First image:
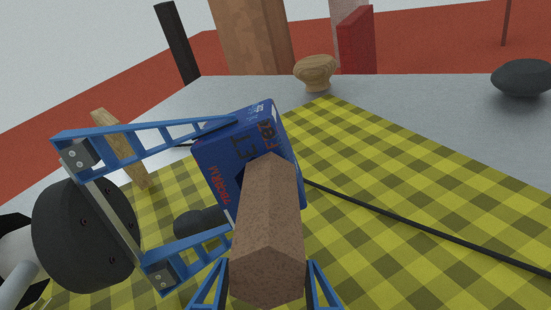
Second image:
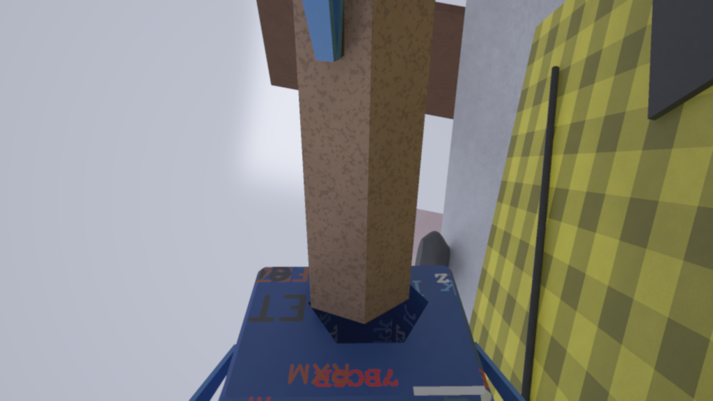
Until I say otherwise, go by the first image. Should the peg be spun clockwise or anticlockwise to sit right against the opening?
anticlockwise
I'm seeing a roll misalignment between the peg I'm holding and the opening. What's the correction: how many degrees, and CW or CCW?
23° CCW
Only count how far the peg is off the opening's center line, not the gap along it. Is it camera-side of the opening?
Yes.
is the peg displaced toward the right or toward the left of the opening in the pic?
toward the right
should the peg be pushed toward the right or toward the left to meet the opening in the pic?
toward the left
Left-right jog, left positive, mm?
3.8 mm
